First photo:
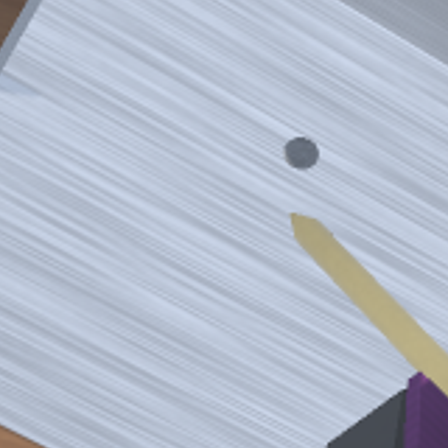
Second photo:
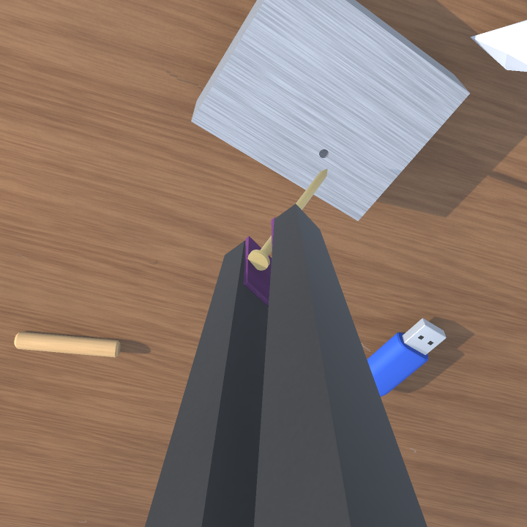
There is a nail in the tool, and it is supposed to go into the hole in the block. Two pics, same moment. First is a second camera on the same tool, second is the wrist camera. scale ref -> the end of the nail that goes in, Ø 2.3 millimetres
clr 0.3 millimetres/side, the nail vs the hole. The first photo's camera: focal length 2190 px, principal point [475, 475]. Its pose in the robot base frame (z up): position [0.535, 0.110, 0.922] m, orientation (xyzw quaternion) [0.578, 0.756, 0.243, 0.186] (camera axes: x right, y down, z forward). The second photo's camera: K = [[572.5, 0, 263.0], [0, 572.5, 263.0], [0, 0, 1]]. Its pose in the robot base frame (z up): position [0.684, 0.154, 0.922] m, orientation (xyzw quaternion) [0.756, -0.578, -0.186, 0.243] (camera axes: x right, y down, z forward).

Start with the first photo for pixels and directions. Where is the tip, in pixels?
[292, 214]
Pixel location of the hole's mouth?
[301, 153]
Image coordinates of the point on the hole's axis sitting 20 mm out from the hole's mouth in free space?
[283, 280]
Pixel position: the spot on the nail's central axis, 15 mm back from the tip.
[367, 294]
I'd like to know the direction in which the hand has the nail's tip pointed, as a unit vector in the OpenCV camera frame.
[-0.43, -0.47, 0.77]
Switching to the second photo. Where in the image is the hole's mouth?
[323, 153]
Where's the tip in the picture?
[327, 169]
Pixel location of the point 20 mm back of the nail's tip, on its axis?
[300, 204]
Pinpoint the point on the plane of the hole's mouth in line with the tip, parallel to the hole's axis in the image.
[324, 153]
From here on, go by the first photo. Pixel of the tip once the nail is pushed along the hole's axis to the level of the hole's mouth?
[300, 153]
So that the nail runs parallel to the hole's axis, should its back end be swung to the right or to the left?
Left
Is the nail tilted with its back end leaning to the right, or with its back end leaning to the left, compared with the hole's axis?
Right
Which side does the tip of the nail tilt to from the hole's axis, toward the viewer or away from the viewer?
Away
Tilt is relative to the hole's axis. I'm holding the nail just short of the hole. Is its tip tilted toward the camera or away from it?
Away from the camera.
